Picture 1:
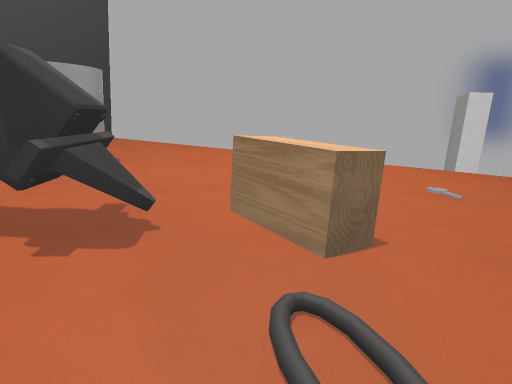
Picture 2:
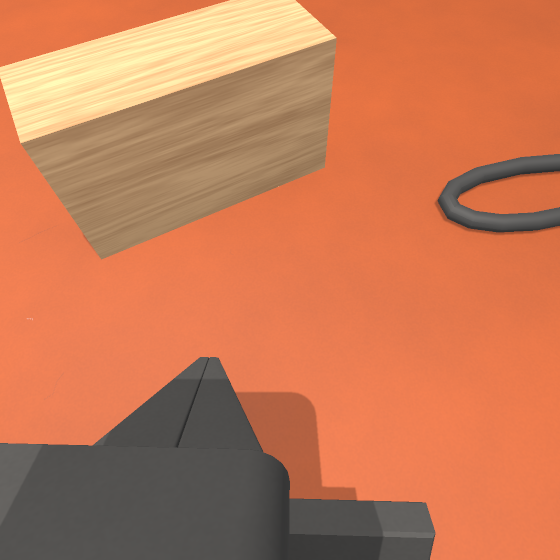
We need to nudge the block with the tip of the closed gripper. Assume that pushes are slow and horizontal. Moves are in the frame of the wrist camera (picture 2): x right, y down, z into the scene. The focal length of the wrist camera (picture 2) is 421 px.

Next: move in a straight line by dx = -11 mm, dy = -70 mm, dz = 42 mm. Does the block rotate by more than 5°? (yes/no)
no
